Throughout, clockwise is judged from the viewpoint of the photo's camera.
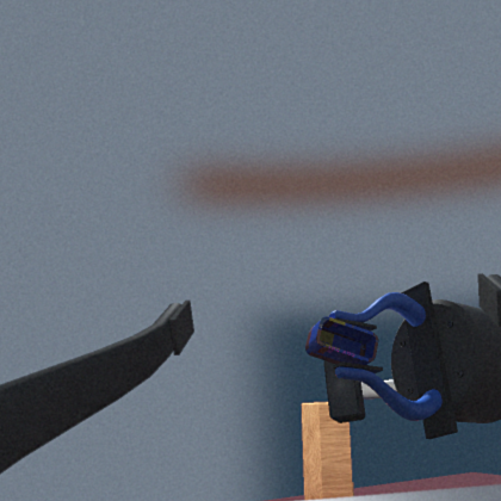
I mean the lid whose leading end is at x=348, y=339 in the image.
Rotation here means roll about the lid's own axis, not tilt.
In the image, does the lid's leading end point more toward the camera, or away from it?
Toward
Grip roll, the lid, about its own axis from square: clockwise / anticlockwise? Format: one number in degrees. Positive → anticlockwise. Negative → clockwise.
-18
